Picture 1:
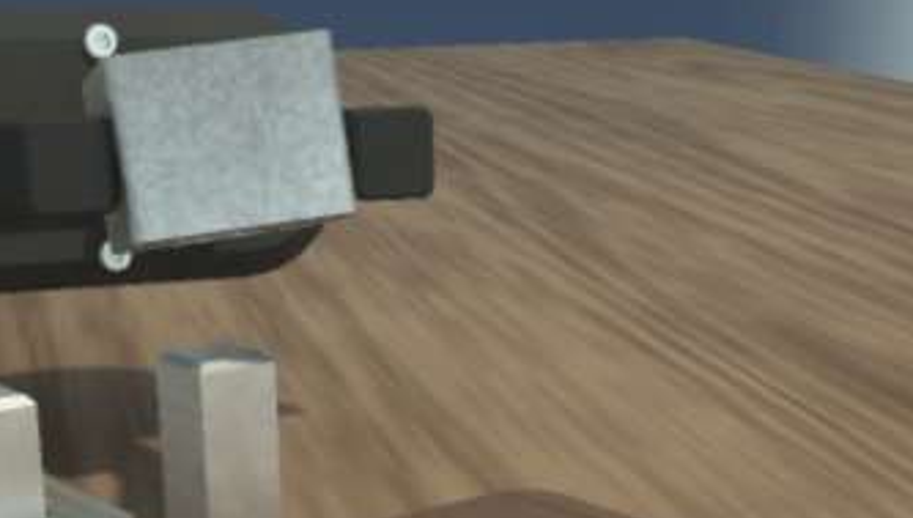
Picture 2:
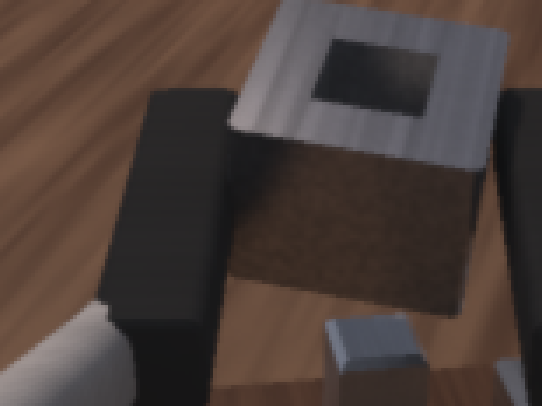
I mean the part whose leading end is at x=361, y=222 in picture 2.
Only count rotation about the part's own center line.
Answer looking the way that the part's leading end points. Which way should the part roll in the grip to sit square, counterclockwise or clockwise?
Counterclockwise
